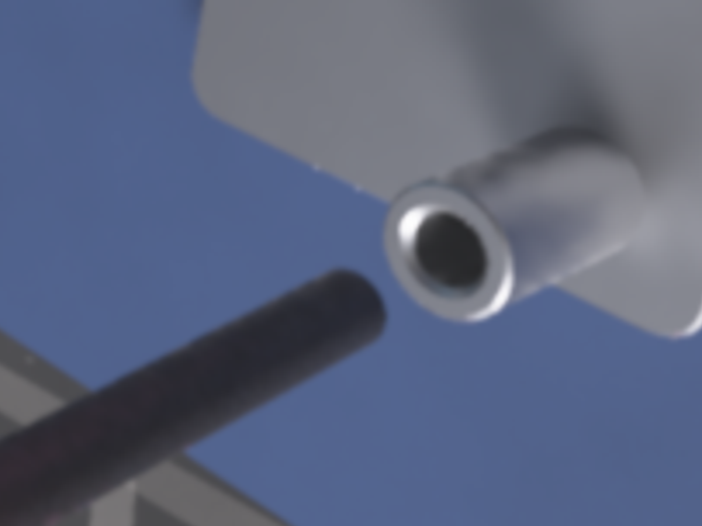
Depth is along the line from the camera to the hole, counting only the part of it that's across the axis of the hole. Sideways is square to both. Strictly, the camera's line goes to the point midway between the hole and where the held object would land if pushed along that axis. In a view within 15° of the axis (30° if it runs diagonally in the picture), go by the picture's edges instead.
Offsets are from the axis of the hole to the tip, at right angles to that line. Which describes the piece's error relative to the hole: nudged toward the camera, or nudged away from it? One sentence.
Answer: It's nudged toward the camera.
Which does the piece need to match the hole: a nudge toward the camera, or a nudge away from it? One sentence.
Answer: It needs a nudge away from the camera.
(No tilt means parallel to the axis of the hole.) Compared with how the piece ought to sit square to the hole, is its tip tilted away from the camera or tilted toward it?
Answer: Away from the camera
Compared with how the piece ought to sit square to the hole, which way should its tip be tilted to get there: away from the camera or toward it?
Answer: Toward it
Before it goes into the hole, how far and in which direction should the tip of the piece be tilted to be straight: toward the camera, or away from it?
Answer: 4° toward the camera
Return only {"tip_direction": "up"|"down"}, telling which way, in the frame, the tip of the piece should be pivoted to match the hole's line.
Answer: {"tip_direction": "down"}
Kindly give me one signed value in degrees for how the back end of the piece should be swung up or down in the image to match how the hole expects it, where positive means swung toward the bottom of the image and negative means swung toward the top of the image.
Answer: -2°
